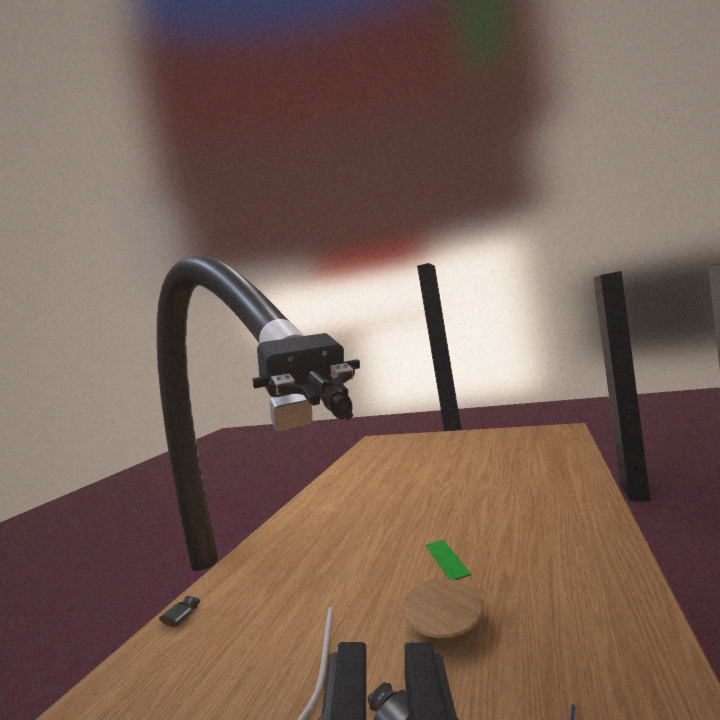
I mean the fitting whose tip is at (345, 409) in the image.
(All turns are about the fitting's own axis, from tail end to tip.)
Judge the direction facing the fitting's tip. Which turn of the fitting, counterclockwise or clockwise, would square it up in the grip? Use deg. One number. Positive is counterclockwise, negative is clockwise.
-27.4
